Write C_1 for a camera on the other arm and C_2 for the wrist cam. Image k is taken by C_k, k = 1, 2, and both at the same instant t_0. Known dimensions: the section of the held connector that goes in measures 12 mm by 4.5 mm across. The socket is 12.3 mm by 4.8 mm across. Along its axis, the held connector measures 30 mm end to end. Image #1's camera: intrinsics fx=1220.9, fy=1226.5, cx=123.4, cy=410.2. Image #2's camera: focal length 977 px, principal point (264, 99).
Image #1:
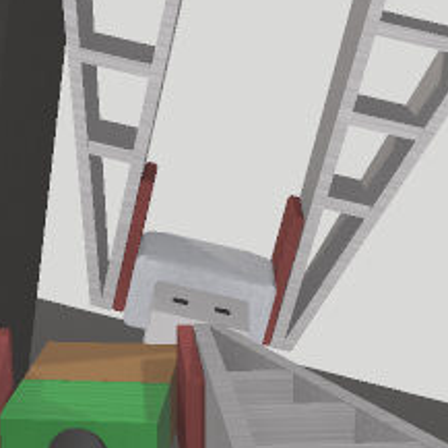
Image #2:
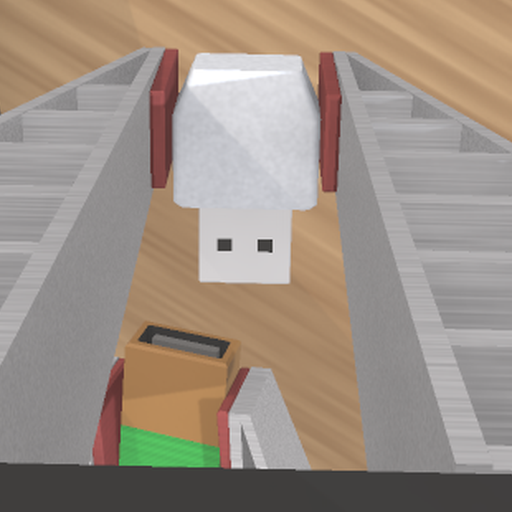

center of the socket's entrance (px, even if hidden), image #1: (115, 373)
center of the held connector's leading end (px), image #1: (196, 339)
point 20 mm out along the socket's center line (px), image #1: (138, 322)
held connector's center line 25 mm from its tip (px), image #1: (201, 276)
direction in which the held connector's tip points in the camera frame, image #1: [-0.08, 0.40, -0.91]
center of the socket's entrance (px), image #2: (184, 341)
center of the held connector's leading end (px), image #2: (244, 275)
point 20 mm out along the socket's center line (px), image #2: (193, 209)
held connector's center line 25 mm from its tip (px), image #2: (247, 99)
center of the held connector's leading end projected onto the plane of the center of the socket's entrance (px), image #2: (237, 354)
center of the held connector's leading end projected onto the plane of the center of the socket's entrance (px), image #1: (186, 371)
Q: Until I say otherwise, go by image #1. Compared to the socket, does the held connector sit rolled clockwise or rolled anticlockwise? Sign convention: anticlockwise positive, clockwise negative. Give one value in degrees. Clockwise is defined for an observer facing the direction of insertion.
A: 14
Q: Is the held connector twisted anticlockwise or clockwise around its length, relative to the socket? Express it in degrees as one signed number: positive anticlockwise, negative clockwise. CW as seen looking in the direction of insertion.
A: 14
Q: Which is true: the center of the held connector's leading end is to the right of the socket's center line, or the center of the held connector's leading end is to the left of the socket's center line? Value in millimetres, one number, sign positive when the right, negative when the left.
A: 7.2
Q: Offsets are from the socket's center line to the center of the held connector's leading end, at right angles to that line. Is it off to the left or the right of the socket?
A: right
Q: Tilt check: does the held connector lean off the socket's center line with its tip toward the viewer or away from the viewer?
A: away
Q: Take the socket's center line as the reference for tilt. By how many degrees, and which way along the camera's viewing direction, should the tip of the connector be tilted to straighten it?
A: 2° toward the camera
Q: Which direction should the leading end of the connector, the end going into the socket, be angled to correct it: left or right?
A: left
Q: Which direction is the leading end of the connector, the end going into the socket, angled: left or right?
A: right
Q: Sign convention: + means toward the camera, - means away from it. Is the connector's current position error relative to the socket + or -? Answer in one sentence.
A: The error is +.
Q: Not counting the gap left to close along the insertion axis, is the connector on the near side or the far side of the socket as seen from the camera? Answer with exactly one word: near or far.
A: near
